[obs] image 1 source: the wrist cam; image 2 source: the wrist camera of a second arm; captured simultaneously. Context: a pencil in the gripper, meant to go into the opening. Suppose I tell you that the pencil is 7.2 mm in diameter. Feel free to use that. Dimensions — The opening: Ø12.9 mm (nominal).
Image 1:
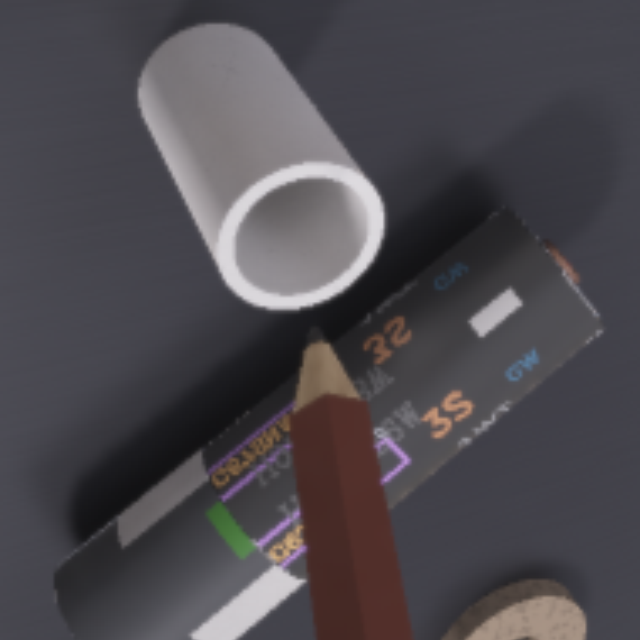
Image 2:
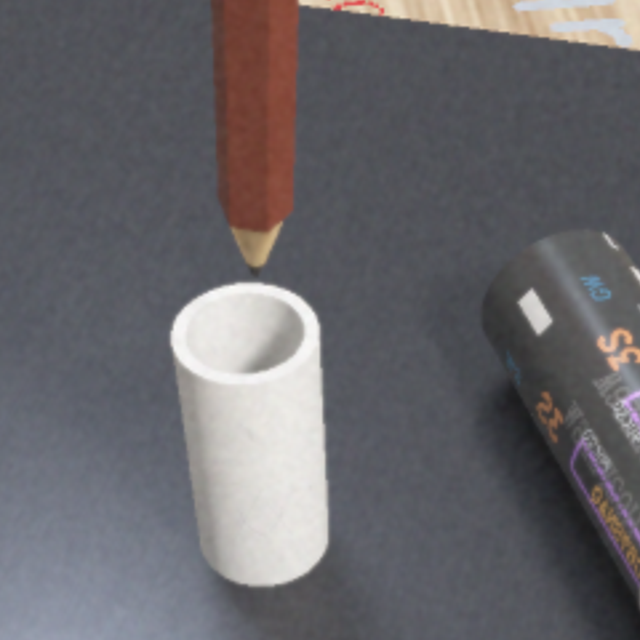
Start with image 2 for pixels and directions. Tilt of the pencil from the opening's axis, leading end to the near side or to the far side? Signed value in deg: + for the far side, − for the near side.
+13.3

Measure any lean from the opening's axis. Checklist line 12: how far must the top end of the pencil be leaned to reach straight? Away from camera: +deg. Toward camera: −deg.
13.3°

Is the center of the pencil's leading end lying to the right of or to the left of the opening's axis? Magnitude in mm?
right, 2 mm

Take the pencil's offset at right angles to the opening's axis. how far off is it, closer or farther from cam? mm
closer, 3 mm

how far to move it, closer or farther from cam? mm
farther, 3 mm
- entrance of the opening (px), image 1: [303, 237]
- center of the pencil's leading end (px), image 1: [314, 329]
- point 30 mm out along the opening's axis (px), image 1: [423, 434]
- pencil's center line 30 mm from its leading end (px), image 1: [361, 626]
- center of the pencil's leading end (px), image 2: [255, 274]
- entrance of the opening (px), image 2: [245, 332]
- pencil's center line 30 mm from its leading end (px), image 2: [254, 63]
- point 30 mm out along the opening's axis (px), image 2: [223, 95]
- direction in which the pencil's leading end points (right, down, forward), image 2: [-0.06, 0.47, 0.88]
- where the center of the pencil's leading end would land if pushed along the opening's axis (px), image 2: [262, 351]
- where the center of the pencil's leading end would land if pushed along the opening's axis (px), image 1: [278, 266]

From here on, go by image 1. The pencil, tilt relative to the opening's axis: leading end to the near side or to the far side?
near side

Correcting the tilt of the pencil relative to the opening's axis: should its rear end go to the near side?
yes
